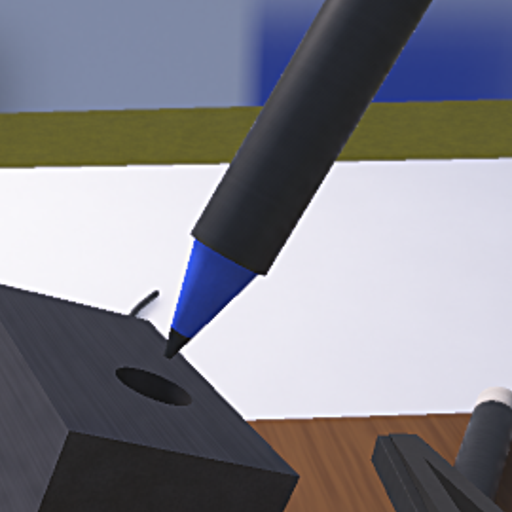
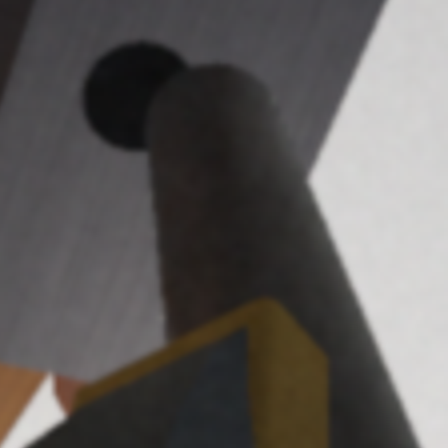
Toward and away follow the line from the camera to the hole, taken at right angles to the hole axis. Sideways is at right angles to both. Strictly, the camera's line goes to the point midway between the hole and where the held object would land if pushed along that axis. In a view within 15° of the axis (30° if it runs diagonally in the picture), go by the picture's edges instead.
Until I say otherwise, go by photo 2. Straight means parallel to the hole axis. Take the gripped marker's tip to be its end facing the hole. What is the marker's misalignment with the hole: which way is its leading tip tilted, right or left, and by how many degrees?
Right, 5.8 degrees
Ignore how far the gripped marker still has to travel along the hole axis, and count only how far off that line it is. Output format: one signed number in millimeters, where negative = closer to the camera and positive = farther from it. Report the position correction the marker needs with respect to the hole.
1.7
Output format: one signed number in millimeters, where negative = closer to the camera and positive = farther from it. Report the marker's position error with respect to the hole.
-1.7
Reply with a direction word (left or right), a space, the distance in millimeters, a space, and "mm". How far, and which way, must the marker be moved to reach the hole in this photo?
left 8.3 mm
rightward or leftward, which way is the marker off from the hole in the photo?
rightward
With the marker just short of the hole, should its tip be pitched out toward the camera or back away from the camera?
Out toward the camera
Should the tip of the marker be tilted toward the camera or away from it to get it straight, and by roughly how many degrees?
Toward the camera, 7.3°
